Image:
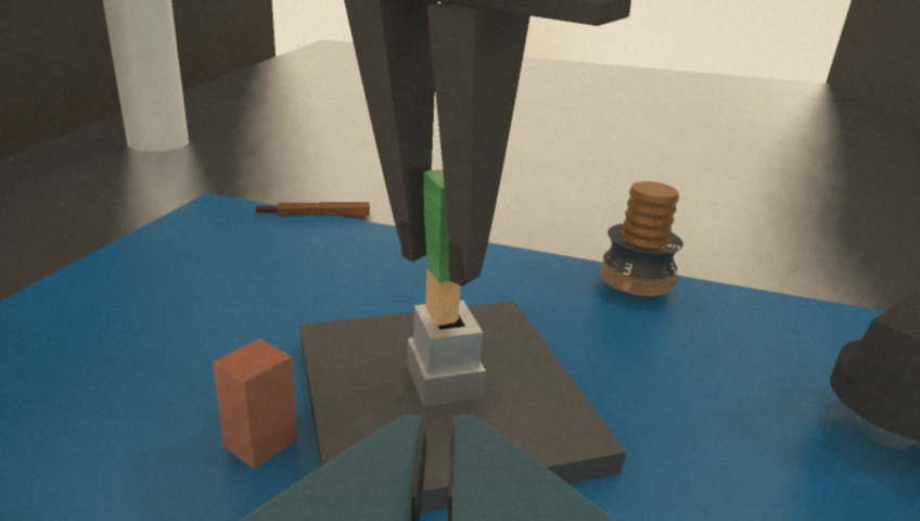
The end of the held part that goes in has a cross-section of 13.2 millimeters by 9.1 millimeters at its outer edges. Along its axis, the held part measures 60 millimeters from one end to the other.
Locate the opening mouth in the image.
[447, 318]
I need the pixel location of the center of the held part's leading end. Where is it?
[441, 317]
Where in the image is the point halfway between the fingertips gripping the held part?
[440, 266]
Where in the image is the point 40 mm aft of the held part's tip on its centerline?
[446, 227]
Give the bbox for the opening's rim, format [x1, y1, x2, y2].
[431, 308, 464, 328]
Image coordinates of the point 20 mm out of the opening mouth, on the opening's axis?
[450, 276]
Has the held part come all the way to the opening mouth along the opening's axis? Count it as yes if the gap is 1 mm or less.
no
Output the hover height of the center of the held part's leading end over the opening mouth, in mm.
2.8 mm
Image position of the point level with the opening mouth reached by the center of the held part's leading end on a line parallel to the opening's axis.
[441, 323]
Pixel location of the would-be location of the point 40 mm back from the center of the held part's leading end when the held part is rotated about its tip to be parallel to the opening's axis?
[446, 227]
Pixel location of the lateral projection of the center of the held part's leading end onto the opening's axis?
[448, 312]
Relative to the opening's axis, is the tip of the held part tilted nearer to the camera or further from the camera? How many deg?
0°
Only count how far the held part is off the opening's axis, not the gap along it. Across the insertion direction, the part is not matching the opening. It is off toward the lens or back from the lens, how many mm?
Toward the lens, 3.8 mm.
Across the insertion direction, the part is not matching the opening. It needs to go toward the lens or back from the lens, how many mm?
Back from the lens, 3.8 mm.
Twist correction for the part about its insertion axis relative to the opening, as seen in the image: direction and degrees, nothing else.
clockwise 6°
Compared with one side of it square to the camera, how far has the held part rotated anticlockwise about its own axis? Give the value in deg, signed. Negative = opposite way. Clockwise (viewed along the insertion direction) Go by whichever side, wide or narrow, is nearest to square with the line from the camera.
24
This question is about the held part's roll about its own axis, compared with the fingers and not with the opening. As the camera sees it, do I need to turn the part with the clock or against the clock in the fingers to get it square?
against
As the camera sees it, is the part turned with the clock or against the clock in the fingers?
with
